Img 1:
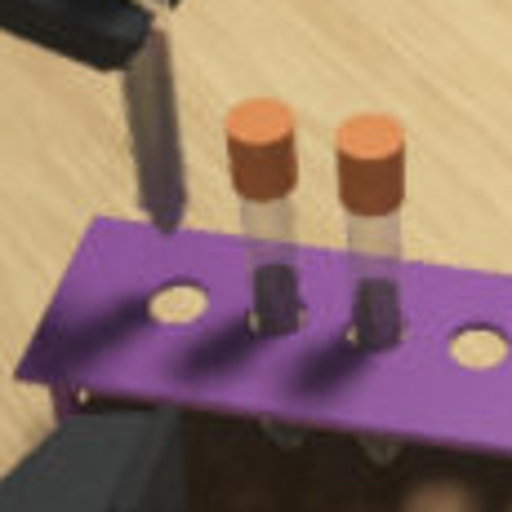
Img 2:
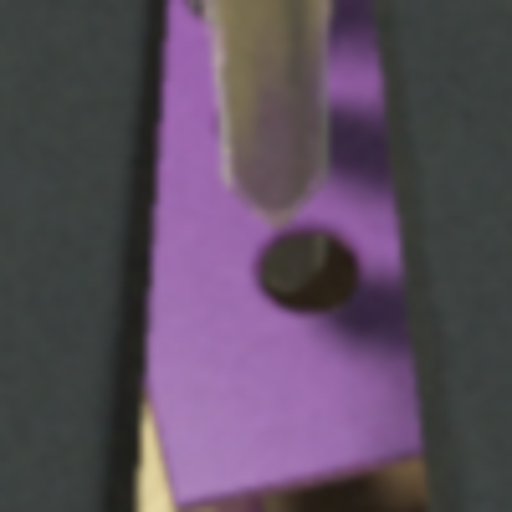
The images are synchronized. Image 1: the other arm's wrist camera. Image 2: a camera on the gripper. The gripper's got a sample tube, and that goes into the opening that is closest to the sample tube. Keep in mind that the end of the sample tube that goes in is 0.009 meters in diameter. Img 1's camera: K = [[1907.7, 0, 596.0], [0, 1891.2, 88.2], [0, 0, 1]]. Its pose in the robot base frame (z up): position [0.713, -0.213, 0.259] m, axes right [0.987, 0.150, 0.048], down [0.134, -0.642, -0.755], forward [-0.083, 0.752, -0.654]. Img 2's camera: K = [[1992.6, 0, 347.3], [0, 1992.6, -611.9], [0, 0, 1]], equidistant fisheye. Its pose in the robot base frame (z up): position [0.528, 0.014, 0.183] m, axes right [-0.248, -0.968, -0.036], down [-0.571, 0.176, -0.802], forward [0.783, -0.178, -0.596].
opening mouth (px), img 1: (178, 299)
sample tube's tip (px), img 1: (168, 233)
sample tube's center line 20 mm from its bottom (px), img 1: (157, 153)
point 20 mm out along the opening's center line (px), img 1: (166, 217)
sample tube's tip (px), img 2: (276, 217)
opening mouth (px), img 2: (309, 267)
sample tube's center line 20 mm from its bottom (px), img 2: (273, 89)
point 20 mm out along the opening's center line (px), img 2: (297, 162)
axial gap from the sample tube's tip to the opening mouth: 13.3 mm
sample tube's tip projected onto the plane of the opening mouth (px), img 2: (285, 284)
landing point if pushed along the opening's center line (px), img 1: (176, 287)

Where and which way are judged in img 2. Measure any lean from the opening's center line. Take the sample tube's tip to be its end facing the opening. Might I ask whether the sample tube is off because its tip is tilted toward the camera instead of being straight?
Yes

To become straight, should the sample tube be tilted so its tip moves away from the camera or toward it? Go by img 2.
It should be tilted so its tip moves away from the camera.

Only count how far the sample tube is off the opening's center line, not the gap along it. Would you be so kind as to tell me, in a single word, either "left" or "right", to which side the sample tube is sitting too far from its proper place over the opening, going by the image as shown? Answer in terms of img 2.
left

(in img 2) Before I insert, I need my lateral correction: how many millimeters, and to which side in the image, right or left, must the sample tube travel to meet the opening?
2.5 mm, right

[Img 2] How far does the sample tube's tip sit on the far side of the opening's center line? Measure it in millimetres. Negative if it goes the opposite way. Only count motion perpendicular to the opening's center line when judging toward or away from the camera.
-1.5

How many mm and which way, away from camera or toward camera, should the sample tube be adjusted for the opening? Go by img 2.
1.5 mm away from the camera.

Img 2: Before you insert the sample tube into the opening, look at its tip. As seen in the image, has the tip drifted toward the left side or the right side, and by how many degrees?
The left side, 3.2 degrees

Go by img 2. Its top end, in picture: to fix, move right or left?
left
